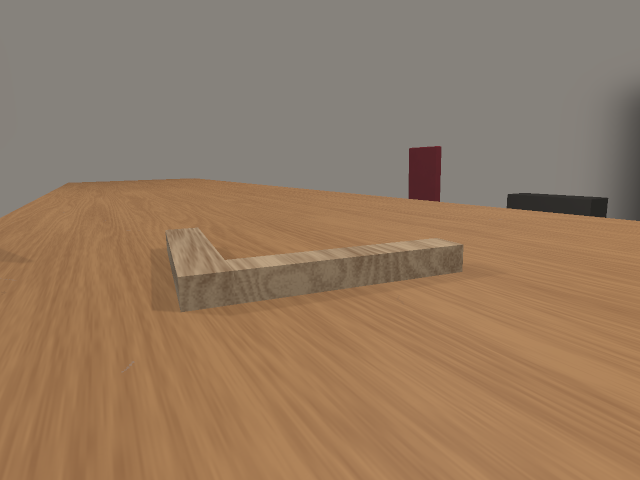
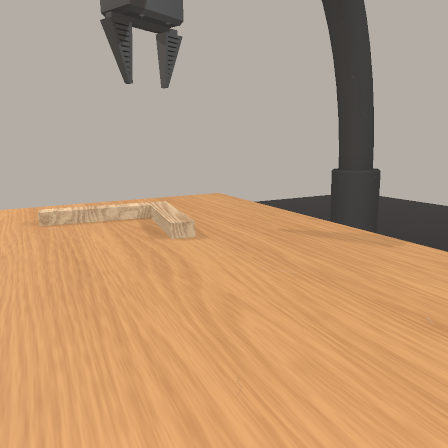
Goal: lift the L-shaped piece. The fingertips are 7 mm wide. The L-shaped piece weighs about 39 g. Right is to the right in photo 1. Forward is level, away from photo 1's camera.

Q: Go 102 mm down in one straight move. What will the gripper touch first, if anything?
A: Nothing
